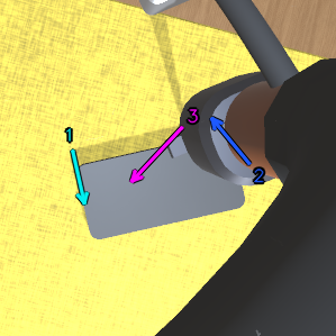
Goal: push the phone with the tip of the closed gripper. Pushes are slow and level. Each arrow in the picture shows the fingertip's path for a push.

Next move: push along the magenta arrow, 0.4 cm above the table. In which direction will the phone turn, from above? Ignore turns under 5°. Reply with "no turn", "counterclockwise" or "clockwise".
counterclockwise
